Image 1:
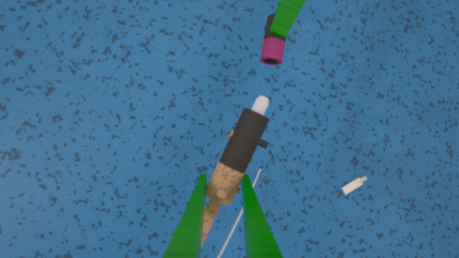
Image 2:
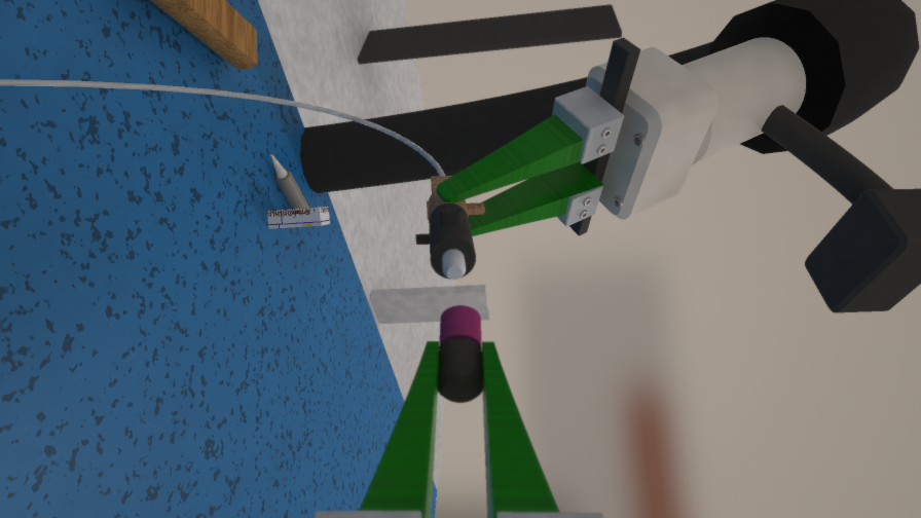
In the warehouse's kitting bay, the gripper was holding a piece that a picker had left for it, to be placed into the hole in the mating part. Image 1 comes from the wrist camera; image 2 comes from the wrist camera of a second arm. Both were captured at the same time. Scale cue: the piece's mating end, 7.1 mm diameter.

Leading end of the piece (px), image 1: (264, 97)
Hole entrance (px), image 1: (270, 61)
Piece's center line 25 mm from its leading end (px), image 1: (243, 141)
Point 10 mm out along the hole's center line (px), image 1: (267, 80)
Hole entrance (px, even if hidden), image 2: (460, 319)
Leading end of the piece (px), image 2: (454, 272)
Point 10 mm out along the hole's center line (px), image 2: (460, 293)
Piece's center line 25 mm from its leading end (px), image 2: (450, 238)
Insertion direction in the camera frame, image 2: [-0.01, 0.67, -0.74]
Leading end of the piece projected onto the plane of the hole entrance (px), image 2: (453, 319)
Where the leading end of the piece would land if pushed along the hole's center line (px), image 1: (270, 62)
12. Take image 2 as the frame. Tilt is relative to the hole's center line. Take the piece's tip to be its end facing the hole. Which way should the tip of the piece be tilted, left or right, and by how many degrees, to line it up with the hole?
Left, 4 degrees
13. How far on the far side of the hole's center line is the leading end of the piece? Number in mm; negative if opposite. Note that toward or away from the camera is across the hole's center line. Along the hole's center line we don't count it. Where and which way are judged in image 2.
0
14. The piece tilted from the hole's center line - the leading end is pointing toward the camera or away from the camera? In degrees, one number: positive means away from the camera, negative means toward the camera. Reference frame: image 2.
-15
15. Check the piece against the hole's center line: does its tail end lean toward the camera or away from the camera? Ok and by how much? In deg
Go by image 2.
15 degrees away
